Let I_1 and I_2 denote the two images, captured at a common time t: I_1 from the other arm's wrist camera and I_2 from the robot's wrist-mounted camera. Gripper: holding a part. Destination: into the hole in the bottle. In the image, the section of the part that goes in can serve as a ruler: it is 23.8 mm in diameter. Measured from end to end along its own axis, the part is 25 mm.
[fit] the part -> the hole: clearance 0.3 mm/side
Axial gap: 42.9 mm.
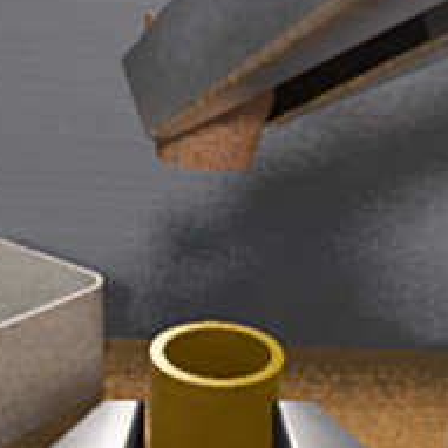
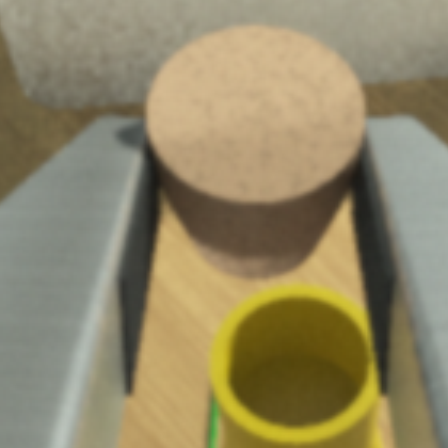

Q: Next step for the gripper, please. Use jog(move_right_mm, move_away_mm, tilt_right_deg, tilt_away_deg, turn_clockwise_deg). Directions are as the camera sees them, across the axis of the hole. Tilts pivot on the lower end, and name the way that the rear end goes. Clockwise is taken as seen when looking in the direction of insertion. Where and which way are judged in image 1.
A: jog(4.5, 2.2, -2, -2, 0)
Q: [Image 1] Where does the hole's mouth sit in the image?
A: (217, 351)
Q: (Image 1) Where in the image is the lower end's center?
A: (204, 159)
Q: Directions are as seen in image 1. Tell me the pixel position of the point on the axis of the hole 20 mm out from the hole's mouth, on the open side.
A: (222, 267)
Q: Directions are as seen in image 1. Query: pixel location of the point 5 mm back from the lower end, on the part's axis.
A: (206, 133)
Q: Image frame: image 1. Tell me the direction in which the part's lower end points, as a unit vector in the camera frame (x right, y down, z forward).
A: [-0.08, 0.91, 0.40]
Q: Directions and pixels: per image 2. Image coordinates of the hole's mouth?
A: (296, 360)
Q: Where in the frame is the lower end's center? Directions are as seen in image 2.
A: (255, 219)
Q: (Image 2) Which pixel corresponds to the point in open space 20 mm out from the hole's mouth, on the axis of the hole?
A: (294, 308)
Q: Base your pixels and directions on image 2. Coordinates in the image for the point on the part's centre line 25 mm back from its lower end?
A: (255, 108)
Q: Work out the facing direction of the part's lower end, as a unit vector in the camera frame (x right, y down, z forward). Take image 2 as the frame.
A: [0.00, 0.67, 0.74]
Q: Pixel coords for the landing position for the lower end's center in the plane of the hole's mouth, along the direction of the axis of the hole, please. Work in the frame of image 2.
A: (269, 349)
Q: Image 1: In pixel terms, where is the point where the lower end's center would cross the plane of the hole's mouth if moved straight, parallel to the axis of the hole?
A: (196, 355)
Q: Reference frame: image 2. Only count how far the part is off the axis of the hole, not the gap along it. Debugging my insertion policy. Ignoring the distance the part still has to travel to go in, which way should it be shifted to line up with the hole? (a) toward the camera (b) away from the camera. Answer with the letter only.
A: a
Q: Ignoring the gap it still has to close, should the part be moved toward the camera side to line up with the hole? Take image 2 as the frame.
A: Yes
